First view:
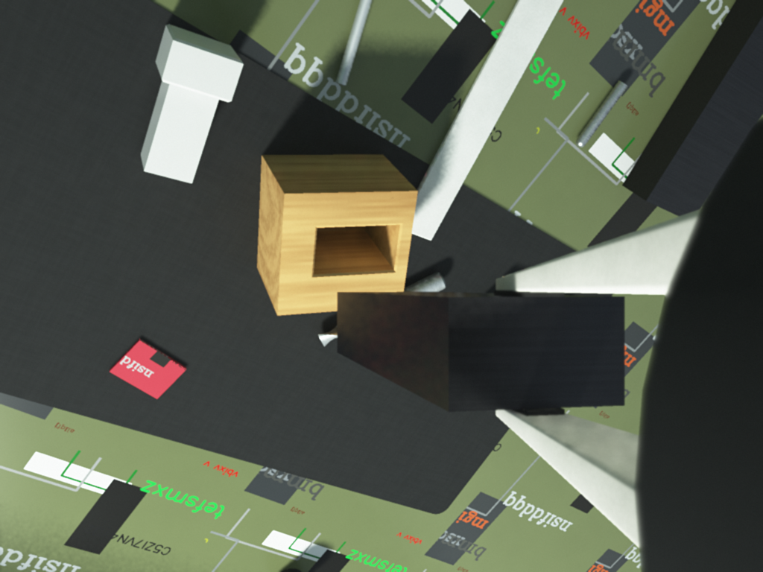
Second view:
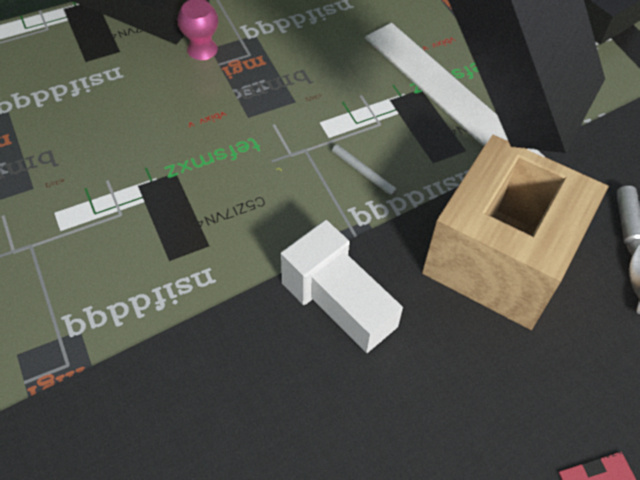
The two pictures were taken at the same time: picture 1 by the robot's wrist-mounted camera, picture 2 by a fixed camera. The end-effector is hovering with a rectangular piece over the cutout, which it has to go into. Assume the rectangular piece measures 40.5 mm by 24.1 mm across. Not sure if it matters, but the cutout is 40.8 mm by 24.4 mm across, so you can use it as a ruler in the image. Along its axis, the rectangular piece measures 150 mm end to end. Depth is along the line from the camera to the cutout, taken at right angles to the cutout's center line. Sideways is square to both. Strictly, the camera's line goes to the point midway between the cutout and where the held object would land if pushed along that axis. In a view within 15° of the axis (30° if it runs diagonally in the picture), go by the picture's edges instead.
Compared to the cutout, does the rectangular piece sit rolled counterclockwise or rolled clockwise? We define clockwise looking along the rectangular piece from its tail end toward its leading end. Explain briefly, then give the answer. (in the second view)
Across its leading end, its midline runs from [530, 111] to [586, 115]
Matched to the cutout, that would run from [530, 111] to [586, 114]
So it's rolled about 2° clockwise
=> Clockwise
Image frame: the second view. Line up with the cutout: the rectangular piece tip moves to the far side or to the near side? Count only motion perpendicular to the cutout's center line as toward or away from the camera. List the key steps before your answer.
The second view: leading end at [557, 113], cutout at [525, 194]
The first view: leading end at [387, 321], cutout at [357, 250]
Let g be the gap along the axis, d the offset away from the second view's camera, and s the offset to the right in the second view
s ≈ -1.1 mm
In the second view it looks 35.2 mm out along the axis: 0.63 g + 0.77 d = 35.2
In the first view it looks -6.2 mm across the axis (right is positive): 0.86 d - 0.51 s = -6.2
Solving: g = 65.5 mm, d = -7.9 mm
=> Far side
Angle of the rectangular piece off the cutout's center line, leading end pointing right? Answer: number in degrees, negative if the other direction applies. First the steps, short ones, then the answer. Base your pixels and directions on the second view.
Leading end at [557, 113]
50 mm back along its center line: [524, 16]
If it were straight, that would be at [599, 16]
The difference has a component of 69.8 px left
At about 2.85 px/mm, that's 69.8 / 2.85 = 24.5 mm
Its tail end leans asin(24.5 / 50) = 29° that way, so its leading end points right
=> 29
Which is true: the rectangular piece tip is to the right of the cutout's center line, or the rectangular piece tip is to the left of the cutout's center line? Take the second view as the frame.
Left
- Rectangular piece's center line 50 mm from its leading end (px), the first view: [419, 328]
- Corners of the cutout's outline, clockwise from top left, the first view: [317, 228], [400, 225], [394, 270], [313, 275]
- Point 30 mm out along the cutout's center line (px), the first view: [377, 280]
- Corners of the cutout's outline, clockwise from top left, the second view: [519, 156], [564, 176], [532, 235], [485, 212]
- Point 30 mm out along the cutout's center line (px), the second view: [542, 155]
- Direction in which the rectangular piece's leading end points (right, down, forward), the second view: [0.46, 0.59, 0.66]
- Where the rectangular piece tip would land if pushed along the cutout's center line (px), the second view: [518, 205]
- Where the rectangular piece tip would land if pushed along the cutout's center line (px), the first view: [341, 250]
